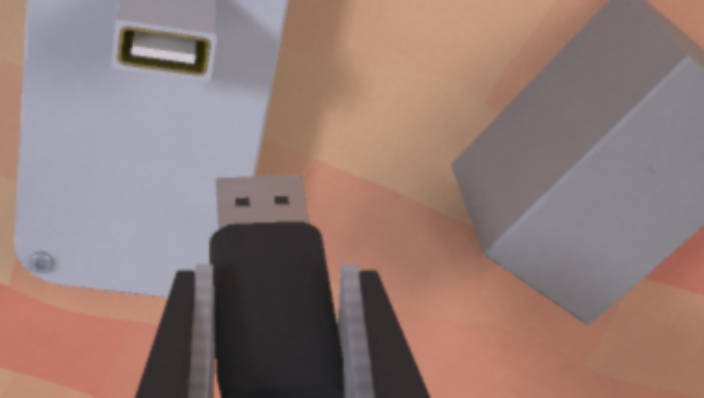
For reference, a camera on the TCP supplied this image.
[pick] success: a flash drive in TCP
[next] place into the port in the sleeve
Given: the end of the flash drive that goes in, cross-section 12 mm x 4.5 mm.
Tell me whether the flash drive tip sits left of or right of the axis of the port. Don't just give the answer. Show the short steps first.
Tip at (258, 187), port at (163, 51)
Gap along the axis ≈ 23.5 mm
Pushed straight in, it lands at (254, 112)
Its miss has a component of 91.2 px right
Scale that way ≈ 6.49 px/mm
Offset = 91.2 / 6.49 = 14.1 mm
Answer: right

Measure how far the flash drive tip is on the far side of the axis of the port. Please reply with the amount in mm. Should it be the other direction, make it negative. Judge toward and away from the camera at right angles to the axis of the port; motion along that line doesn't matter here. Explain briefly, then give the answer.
Tip at (258, 187), port at (163, 51)
Gap along the axis ≈ 23.5 mm
Pushed straight in, it lands at (254, 112)
Its miss has a component of 59.4 px away from the camera
Scale that way ≈ 5.99 px/mm
Offset = 59.4 / 5.99 = 9.9 mm
Answer: 9.9

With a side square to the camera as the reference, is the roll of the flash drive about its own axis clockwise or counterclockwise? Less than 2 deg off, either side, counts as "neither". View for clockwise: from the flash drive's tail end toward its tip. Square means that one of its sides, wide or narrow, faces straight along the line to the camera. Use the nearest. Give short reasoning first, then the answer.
Across its tip, its midline runs from (215, 189) to (301, 186)
Square to the camera, that would run from (216, 192) to (301, 182)
So it's rolled about 6° clockwise
Answer: clockwise

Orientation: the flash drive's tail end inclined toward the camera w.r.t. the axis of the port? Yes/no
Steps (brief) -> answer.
If it were straight, the flash drive would be seen about 30° from end-on
It's seen about 39° from end-on
Its tail end leans 39 - 30 = 9° away from the camera, so its tip points toward the camera
Answer: no

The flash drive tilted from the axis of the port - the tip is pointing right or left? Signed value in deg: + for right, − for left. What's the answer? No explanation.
-3

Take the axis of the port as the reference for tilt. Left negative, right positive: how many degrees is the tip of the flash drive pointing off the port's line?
-3°

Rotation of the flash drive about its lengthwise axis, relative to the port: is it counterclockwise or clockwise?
counterclockwise

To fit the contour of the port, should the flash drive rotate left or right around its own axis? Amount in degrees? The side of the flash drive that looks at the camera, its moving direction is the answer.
10 deg right
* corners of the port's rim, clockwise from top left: (123, 28), (208, 41), (203, 73), (119, 61)
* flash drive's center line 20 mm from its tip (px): (270, 286)
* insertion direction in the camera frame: [-0.02, -0.57, 0.82]
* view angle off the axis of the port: 23 deg
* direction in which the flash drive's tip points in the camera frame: [-0.07, -0.69, 0.72]
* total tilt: 9 deg
